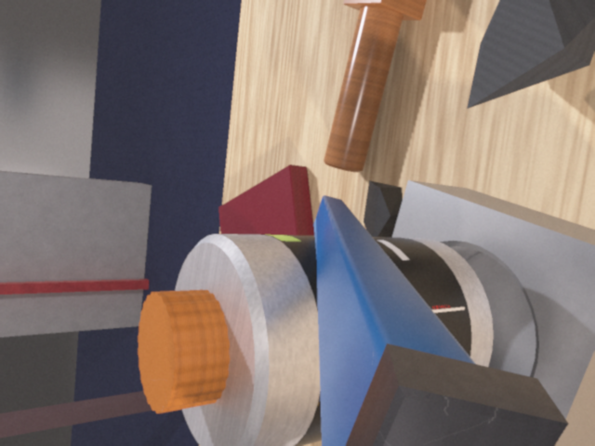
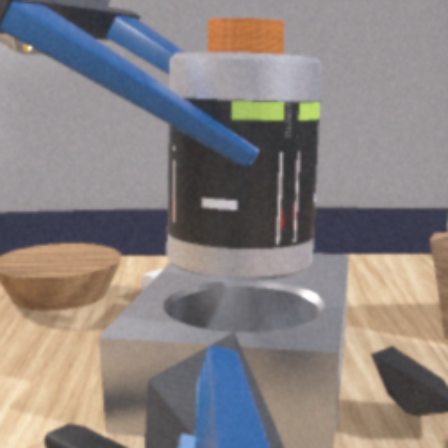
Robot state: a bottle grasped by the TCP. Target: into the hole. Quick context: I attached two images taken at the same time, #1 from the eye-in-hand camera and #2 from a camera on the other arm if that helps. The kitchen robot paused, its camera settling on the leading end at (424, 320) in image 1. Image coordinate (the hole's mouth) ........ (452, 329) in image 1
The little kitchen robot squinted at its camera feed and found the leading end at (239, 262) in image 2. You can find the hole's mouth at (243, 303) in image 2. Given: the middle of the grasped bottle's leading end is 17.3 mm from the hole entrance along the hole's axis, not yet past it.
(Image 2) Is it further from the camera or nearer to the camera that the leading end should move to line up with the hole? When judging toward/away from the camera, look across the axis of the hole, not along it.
Further

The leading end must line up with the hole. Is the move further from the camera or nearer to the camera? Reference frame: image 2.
Further

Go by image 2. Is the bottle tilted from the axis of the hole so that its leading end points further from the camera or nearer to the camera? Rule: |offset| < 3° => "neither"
neither

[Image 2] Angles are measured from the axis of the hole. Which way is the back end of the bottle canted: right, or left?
It's canted right.

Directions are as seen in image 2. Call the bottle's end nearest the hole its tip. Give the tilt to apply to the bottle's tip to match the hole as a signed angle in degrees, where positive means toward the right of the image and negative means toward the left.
+2°
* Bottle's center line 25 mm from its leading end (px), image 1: (364, 327)
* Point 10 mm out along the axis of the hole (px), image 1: (432, 331)
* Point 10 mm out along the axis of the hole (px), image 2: (243, 278)
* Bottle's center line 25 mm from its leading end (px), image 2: (241, 193)
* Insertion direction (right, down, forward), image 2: [0.01, 0.95, 0.30]
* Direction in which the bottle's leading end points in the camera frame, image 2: [-0.02, 0.96, 0.29]
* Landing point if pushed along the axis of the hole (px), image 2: (239, 308)
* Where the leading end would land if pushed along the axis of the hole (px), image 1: (458, 316)
